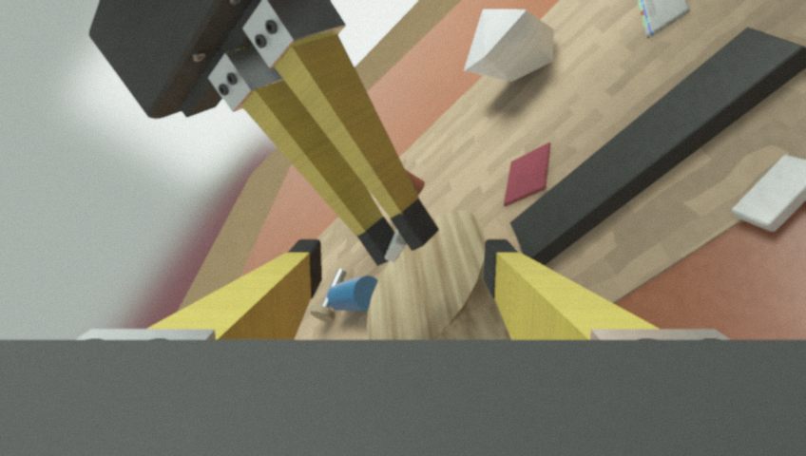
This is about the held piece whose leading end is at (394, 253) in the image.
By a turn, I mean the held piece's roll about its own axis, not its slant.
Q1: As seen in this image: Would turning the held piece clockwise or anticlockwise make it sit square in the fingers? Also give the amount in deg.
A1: Clockwise, 23.3°

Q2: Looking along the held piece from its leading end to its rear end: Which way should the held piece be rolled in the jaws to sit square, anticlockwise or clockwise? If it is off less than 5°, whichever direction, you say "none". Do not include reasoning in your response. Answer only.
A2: Clockwise

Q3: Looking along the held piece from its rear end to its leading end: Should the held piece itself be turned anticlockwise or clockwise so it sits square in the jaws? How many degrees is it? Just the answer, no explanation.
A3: Anticlockwise, 23.3°

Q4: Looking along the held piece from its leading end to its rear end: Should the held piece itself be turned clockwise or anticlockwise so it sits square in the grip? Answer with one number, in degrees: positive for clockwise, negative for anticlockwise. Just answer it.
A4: 23.3
